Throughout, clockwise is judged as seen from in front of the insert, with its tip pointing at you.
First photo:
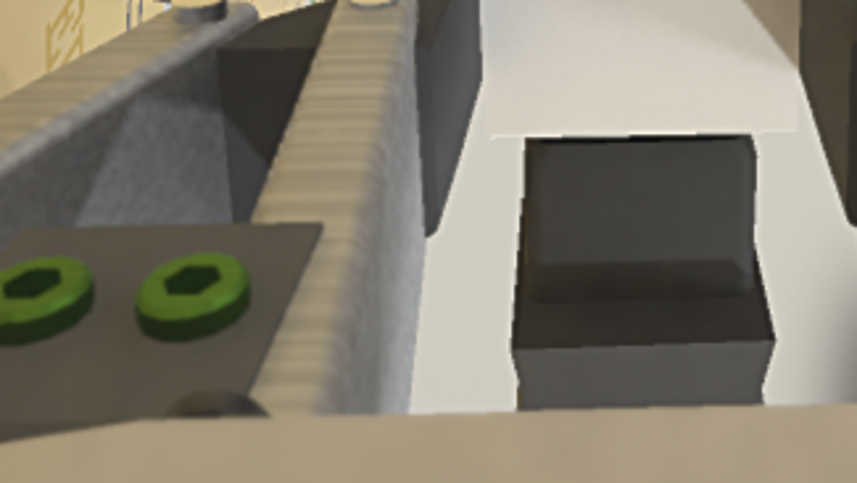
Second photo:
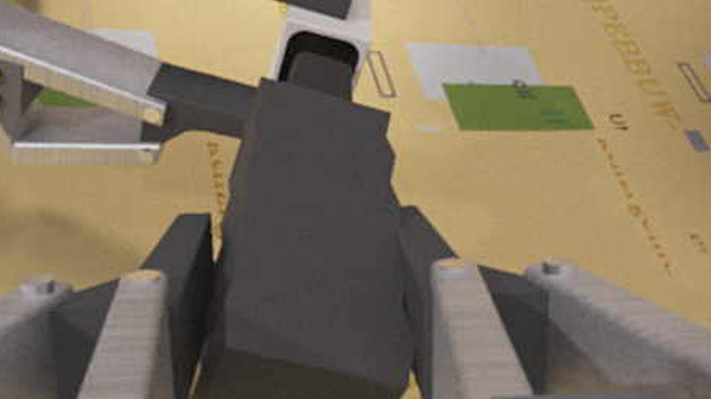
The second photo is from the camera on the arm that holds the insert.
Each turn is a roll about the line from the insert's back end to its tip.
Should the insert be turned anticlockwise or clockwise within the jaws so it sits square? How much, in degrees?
18° clockwise
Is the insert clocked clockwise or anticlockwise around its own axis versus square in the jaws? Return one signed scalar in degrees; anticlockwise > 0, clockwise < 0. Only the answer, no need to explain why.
18
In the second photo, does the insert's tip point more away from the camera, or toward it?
Away
